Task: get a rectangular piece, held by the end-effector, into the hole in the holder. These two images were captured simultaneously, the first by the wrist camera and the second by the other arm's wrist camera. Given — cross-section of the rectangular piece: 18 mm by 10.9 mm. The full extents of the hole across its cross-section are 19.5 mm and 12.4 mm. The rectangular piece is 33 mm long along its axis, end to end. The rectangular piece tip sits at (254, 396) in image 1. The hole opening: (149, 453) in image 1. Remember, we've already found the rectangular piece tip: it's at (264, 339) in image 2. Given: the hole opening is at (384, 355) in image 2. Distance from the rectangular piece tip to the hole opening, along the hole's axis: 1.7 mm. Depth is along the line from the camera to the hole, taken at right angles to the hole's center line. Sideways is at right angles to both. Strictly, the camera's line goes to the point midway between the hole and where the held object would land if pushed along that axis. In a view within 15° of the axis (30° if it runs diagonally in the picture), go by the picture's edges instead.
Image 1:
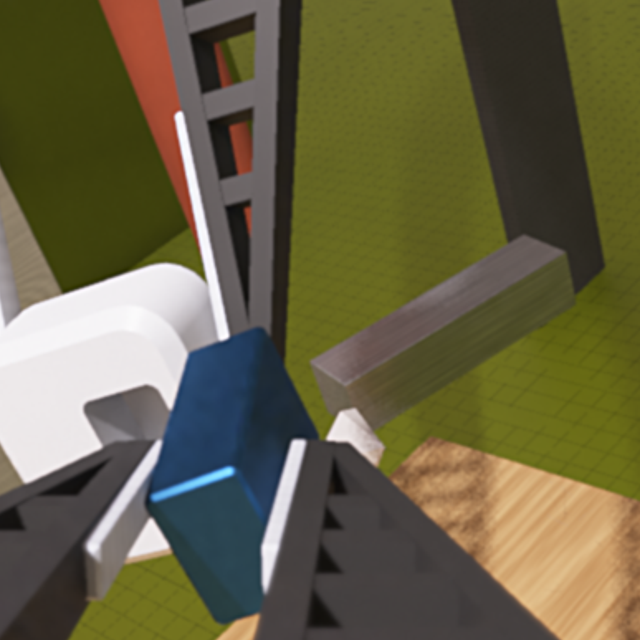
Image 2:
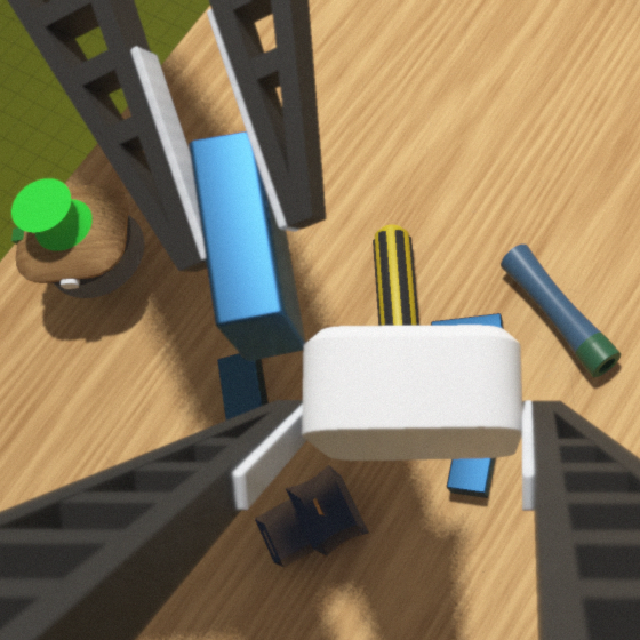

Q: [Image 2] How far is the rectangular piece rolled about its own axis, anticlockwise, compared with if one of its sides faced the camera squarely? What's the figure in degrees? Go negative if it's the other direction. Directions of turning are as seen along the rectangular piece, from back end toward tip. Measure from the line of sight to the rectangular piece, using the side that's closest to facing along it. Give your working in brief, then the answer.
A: Across its tip, its midline runs from (233, 345) to (294, 333)
Square to the camera, that would run from (232, 343) to (295, 335)
So it's rolled about 11° clockwise
Answer: -11
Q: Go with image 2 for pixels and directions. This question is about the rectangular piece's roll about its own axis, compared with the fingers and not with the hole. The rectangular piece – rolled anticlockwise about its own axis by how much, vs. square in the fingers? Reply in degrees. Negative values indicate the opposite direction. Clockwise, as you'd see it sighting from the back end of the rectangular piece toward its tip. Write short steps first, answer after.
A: Across its tip, its midline runs from (233, 345) to (294, 333)
Square in the fingers, that would run from (239, 348) to (289, 329)
So it's rolled about 22° anticlockwise
Answer: 22
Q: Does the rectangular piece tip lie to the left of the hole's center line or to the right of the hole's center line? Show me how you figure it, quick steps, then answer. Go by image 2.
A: Tip at (264, 339), hole at (384, 355)
Gap along the axis ≈ 1.7 mm
Pushed straight in, it lands at (263, 349)
Its miss has a component of 120.8 px to the left
Scale that way ≈ 6.11 px/mm
Offset = 120.8 / 6.11 = 19.8 mm
Answer: Left
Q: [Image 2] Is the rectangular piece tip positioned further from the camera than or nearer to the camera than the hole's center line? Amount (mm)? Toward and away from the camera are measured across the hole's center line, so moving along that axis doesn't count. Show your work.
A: Image 2: tip at (264, 339), hole at (384, 355)
Image 1: tip at (254, 396), hole at (149, 453)
Let g be the gap along the axis, d the offset away from image 2's camera, and s the offset to the right in image 2
s ≈ -19.8 mm
In image 2 it looks 2.3 mm out along the axis: 0.97 g - 0.25 d - 0.02 s = 2.3
In image 1 it looks 6.6 mm across the axis (right is positive): 0.92 d - 0.39 s = 6.6
Solving: g = 1.6 mm, d = -1.2 mm
Answer: 1.2 mm nearer
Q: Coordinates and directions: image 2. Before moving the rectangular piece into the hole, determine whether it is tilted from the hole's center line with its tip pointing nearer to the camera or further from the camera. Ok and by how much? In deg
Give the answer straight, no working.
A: 6 degrees nearer
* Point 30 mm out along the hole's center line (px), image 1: (53, 588)
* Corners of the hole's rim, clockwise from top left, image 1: (77, 403), (154, 380), (219, 502), (143, 520)
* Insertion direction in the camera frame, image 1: [0.21, -0.52, 0.83]
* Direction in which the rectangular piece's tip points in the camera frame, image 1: [0.00, -0.53, 0.85]
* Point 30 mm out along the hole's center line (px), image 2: (385, 191)
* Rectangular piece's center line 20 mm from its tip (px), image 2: (246, 231)
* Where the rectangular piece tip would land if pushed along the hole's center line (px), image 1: (258, 390)
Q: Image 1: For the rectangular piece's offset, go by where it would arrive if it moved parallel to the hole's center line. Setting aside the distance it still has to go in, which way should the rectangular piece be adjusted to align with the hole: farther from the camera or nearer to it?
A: Farther
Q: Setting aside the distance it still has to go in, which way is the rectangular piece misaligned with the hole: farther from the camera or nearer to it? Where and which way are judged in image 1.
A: Nearer
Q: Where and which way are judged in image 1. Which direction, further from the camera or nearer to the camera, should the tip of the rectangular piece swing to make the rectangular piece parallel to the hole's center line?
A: Nearer
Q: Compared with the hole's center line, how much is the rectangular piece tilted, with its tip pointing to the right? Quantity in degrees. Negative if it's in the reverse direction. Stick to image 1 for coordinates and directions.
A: -10
